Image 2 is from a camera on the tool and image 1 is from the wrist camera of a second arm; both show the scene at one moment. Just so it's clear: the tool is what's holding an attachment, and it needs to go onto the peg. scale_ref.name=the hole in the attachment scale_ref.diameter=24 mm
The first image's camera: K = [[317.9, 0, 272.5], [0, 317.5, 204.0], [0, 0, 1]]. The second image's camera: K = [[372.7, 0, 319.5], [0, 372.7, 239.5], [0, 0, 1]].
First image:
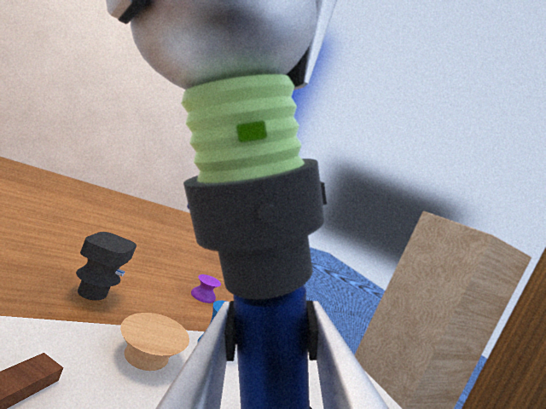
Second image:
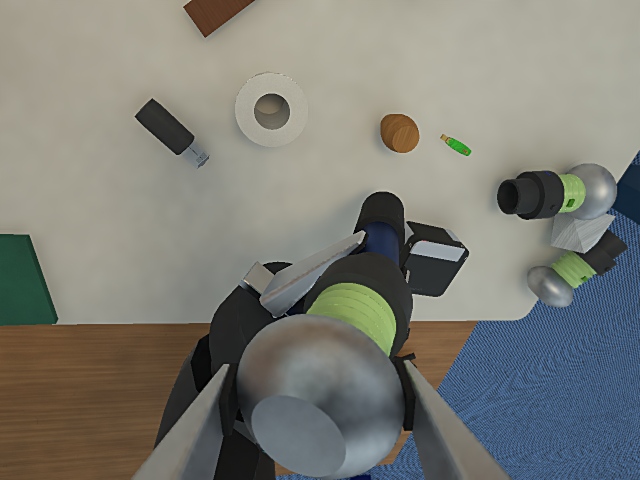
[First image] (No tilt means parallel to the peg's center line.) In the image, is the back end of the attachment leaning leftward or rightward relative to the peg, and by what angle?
Leftward, 6°

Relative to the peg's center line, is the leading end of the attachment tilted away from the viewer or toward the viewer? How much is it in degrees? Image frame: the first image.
away, 6 degrees
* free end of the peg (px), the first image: [269, 284]
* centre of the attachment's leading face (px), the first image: [268, 275]
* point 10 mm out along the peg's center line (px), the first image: [267, 254]
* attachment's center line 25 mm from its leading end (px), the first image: [255, 199]
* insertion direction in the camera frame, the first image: [0.04, 0.99, 0.14]
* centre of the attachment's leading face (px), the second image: [372, 281]
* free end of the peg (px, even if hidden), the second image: [372, 278]
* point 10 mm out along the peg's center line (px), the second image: [371, 288]
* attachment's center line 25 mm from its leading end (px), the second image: [358, 309]
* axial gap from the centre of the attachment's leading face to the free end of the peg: 3 mm
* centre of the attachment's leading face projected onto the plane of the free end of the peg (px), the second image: [373, 278]
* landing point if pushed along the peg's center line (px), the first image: [269, 284]
